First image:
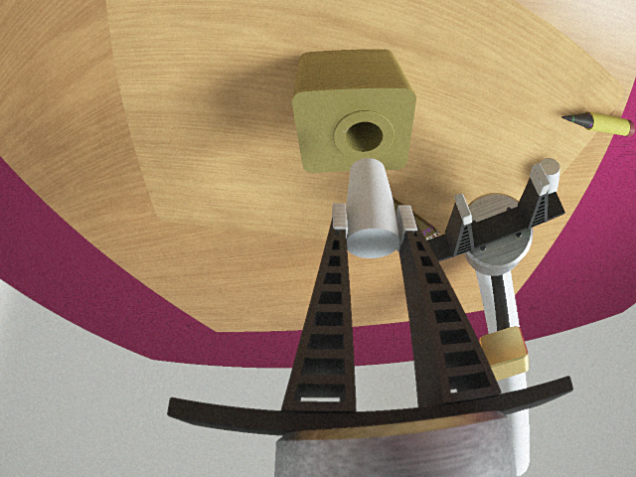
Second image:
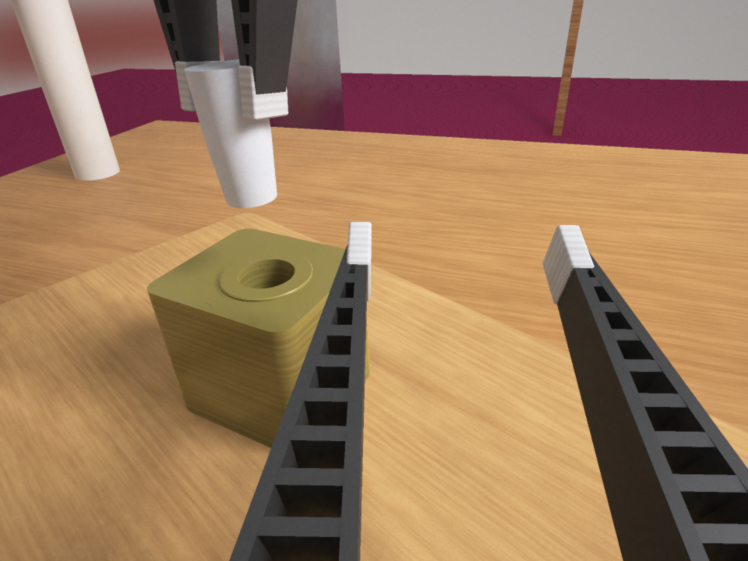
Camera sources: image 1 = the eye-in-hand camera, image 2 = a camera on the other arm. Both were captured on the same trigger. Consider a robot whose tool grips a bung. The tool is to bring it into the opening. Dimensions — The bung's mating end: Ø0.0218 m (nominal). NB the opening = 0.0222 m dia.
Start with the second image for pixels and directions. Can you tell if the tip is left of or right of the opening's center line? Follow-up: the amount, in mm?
Left, 0.3 mm

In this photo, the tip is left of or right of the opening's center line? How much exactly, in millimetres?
Left, 0.3 mm

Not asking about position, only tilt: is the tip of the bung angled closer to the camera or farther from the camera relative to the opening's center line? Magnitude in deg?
Closer, 1°

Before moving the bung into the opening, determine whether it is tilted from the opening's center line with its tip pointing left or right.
Right

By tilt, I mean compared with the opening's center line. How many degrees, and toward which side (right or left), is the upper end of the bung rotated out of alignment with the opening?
2° to the left

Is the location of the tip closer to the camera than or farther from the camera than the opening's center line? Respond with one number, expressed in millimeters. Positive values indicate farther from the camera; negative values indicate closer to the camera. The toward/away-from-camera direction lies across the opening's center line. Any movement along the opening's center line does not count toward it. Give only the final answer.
1.6

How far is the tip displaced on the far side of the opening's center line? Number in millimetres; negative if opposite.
1.6
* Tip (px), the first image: (367, 171)
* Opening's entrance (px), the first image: (364, 137)
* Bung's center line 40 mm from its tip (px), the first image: (372, 236)
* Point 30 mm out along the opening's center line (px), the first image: (369, 171)
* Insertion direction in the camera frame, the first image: [0.01, -0.82, 0.57]
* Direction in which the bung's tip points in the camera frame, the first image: [0.05, -0.83, 0.56]
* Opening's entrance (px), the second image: (266, 273)
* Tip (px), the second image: (252, 198)
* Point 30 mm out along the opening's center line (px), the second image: (253, 201)
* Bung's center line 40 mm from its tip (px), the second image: (225, 79)
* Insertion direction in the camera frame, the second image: [0.04, 0.85, 0.53]
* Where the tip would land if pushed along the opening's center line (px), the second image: (265, 271)
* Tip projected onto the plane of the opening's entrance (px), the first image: (361, 136)

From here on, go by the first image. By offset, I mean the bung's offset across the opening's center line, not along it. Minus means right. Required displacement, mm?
-1.2 mm

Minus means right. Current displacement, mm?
1.2 mm
